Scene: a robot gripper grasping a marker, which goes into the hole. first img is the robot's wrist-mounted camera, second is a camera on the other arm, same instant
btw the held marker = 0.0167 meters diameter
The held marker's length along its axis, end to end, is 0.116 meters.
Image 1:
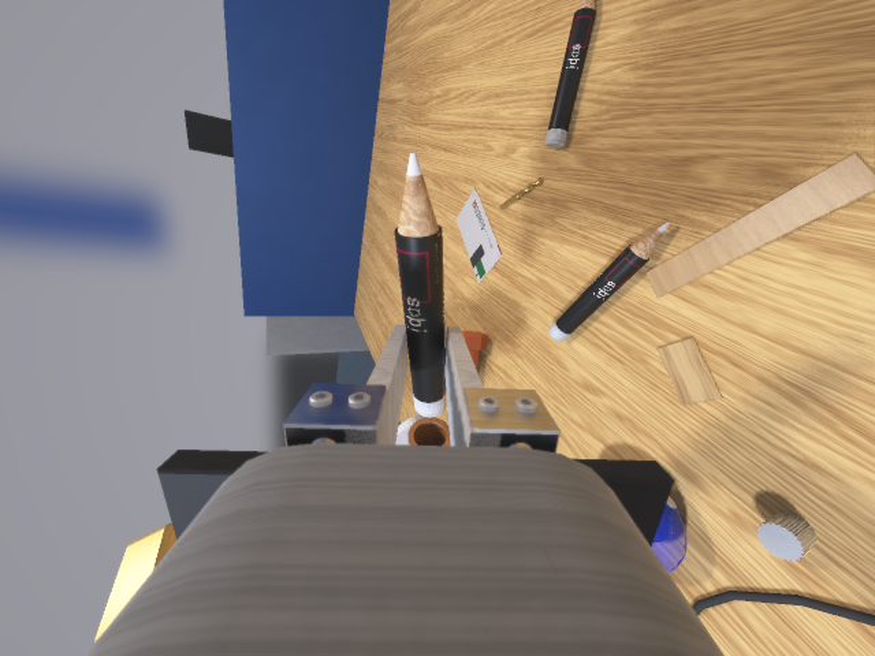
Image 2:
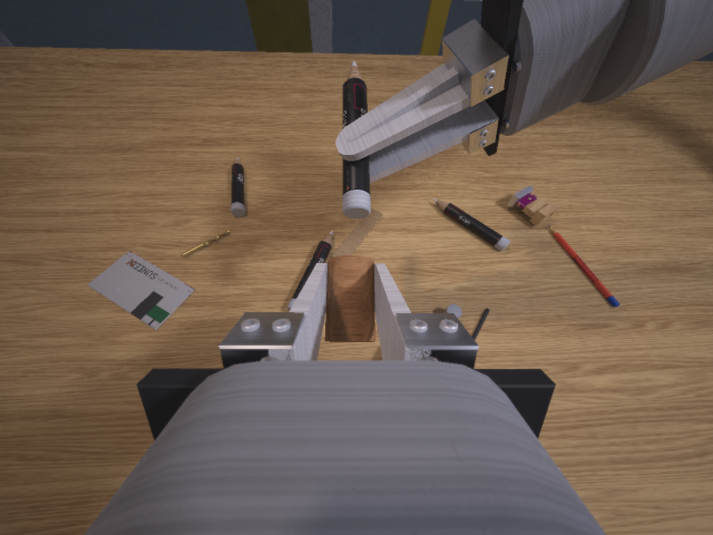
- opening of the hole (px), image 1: (430, 435)
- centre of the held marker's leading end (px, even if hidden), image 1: (430, 405)
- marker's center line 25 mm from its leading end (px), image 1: (428, 370)
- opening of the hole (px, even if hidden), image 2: (350, 262)
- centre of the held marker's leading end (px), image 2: (356, 213)
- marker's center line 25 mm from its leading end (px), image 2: (356, 176)
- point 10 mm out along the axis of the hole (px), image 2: (351, 246)
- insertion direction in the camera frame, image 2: [0.00, 0.96, -0.29]
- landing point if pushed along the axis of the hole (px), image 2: (356, 262)
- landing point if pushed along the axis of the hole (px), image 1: (430, 440)
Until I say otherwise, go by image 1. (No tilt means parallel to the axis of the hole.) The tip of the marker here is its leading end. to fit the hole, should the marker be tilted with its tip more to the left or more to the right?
left
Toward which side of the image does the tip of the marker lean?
Right
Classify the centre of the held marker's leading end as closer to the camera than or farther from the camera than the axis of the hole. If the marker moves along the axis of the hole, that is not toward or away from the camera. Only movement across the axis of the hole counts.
closer
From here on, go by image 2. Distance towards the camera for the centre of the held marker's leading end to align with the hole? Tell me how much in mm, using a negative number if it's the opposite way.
-1
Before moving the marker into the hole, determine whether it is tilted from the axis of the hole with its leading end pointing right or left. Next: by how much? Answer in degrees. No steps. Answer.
1° right
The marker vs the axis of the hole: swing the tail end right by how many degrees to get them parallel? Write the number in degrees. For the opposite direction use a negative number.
1
